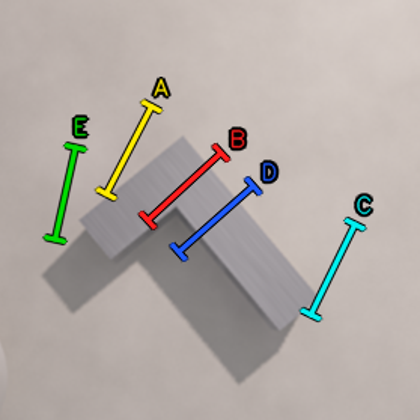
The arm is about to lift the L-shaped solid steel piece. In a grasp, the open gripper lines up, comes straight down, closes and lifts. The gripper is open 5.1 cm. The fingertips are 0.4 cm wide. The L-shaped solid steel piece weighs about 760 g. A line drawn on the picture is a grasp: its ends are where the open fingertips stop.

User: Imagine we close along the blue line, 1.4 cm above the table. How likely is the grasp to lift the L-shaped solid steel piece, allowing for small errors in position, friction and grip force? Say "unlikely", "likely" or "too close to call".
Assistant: likely
